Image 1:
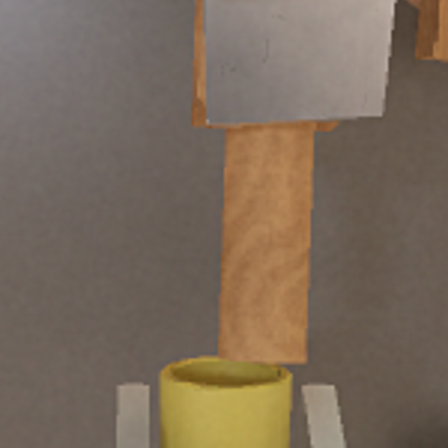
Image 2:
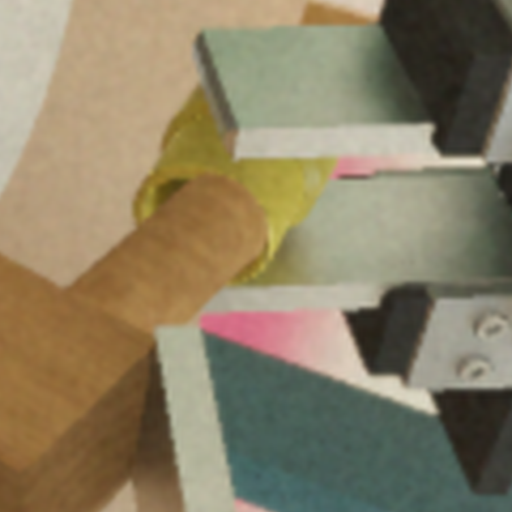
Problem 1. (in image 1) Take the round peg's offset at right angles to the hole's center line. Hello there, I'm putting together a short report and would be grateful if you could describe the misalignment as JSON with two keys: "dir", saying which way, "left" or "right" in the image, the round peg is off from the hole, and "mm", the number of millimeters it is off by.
{"dir": "right", "mm": 5}
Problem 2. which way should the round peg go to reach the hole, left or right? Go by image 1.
left
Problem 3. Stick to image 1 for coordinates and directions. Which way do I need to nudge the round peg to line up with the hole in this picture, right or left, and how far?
Left, 5 mm
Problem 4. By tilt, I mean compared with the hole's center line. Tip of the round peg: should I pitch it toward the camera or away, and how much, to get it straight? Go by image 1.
Away, 11°
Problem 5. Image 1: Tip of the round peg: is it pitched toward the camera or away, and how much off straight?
Toward, 11°
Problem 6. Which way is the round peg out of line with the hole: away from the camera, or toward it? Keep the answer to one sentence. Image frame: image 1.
It is out of line toward the camera.
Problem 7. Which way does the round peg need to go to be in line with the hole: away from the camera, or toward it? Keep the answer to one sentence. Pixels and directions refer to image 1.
It needs to go away from the camera.
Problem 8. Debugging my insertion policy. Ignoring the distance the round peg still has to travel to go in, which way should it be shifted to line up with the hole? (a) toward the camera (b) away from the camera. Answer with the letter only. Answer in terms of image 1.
b
